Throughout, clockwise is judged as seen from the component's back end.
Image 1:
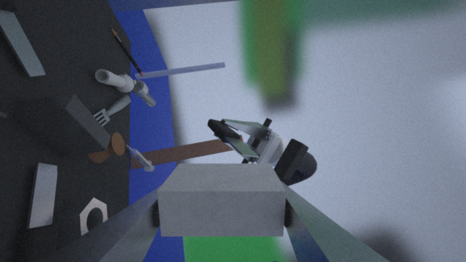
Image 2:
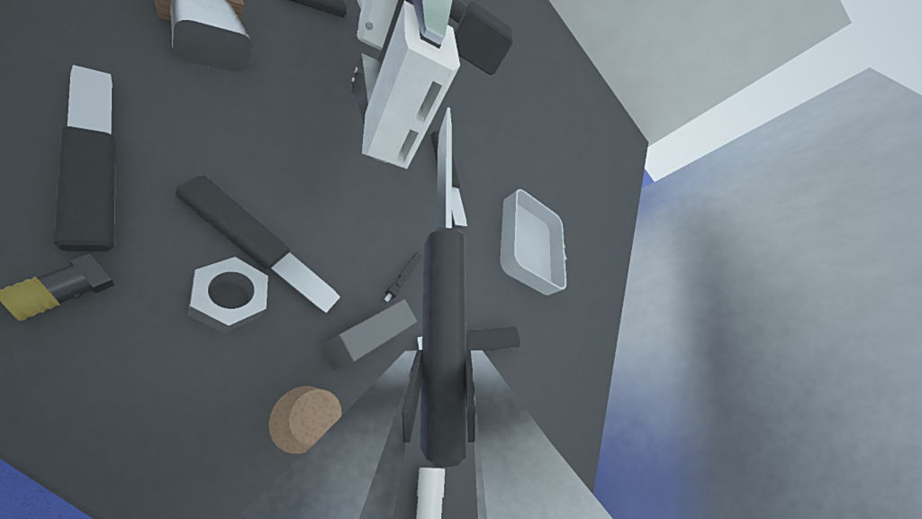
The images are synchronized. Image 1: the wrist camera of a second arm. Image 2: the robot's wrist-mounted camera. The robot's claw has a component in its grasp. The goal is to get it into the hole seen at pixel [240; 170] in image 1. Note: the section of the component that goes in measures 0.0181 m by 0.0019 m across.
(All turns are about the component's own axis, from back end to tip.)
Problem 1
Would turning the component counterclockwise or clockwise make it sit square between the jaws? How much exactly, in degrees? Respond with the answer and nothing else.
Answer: 14° counterclockwise

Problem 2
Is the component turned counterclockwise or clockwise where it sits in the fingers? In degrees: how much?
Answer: 14° clockwise

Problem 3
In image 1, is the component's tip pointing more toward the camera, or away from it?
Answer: Toward
